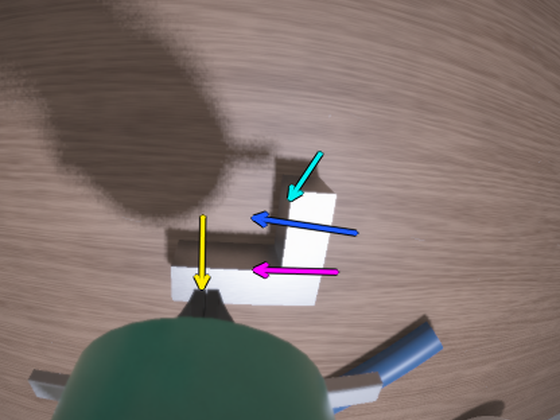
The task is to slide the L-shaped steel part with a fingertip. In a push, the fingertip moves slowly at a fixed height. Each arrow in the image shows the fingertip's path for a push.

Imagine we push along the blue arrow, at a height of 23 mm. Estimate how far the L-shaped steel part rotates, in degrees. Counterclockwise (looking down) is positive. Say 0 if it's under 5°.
39
